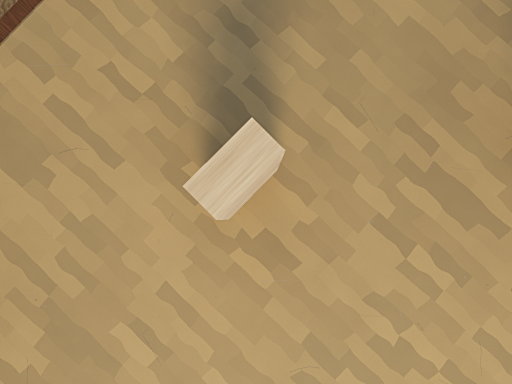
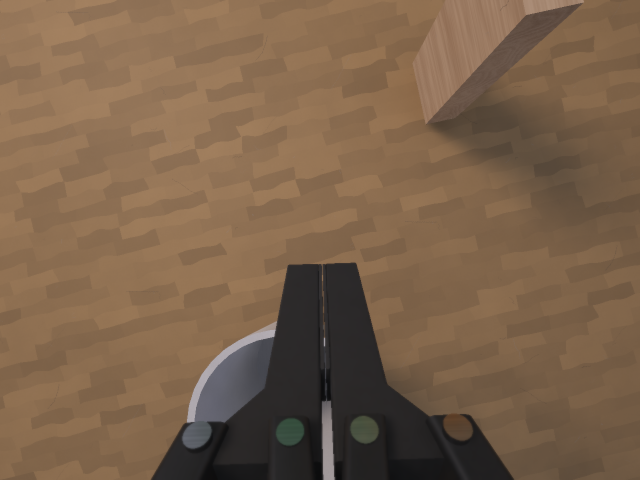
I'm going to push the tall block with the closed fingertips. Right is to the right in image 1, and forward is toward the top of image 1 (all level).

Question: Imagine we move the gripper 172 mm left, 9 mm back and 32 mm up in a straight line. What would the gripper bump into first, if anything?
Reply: Nothing
